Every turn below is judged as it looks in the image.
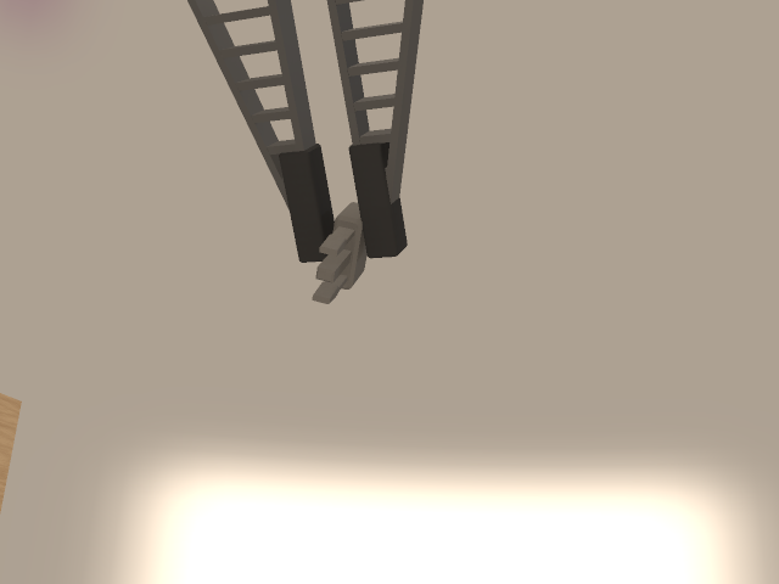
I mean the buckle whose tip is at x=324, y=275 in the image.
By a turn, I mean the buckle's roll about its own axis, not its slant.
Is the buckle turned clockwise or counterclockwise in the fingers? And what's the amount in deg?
19° clockwise
